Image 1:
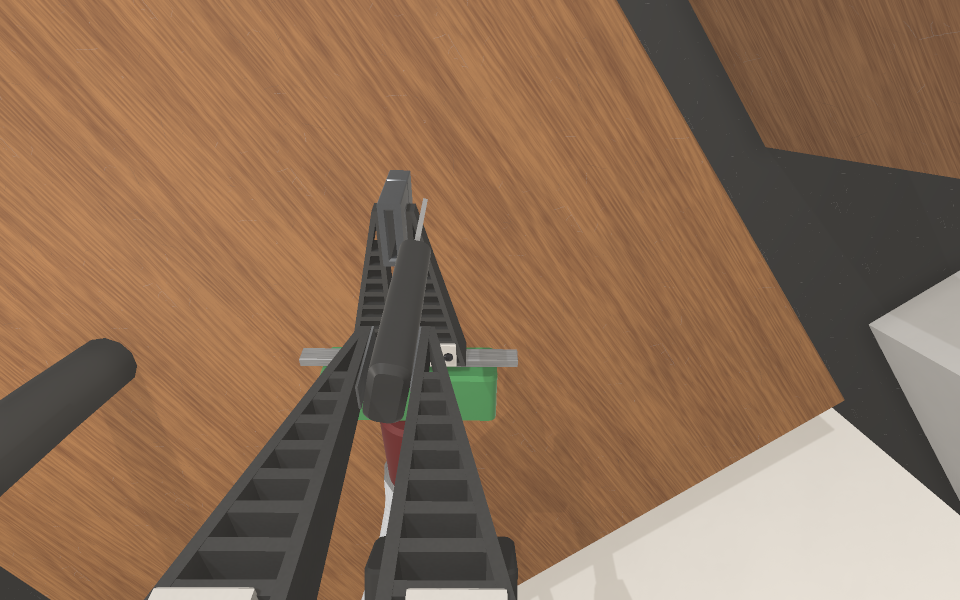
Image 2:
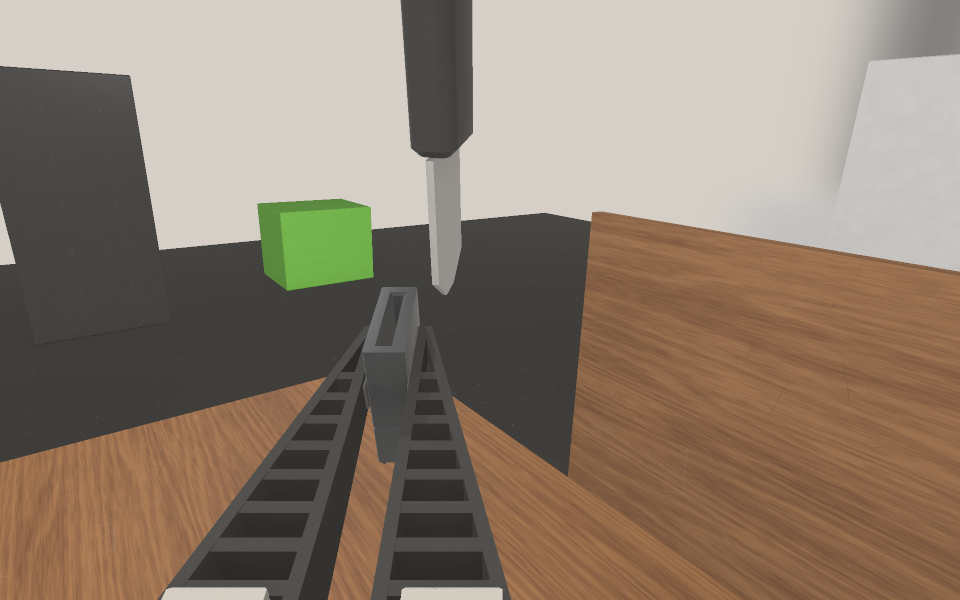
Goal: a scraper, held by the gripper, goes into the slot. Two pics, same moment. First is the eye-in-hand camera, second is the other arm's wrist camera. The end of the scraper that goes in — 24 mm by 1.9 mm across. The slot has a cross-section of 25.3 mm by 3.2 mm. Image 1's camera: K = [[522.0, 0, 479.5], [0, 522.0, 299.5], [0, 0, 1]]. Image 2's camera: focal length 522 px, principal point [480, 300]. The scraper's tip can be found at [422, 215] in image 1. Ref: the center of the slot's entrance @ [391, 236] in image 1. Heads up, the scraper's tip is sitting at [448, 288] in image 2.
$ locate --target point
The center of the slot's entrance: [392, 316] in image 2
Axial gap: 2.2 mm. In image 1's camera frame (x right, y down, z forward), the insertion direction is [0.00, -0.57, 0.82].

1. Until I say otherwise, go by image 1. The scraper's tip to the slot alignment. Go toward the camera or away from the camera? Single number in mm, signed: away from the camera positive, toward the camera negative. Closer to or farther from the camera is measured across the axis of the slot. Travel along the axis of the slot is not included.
+15.8
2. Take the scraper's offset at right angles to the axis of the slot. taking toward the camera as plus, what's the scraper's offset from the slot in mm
+15.8 mm
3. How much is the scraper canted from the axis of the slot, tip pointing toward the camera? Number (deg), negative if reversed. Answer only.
0
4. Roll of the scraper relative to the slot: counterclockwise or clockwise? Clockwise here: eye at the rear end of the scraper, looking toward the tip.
clockwise
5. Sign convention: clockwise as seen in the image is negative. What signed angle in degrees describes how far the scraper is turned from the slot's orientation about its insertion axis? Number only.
-13
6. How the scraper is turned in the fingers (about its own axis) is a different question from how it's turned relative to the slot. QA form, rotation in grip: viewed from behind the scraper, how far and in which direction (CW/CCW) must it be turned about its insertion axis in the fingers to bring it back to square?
13° CCW
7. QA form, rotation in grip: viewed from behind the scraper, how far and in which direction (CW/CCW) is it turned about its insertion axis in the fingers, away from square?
13° CW
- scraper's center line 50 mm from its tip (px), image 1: [410, 274]
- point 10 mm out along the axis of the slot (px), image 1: [388, 246]
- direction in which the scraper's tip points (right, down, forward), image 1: [0.00, -0.58, 0.82]
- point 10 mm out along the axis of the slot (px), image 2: [388, 285]
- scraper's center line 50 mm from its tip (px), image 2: [442, 114]
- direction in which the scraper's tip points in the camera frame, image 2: [0.00, 0.85, 0.53]
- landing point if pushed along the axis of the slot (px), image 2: [448, 294]
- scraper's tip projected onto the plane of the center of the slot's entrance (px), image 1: [422, 213]
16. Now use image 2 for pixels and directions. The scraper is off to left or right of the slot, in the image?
Right
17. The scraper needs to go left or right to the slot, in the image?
Left
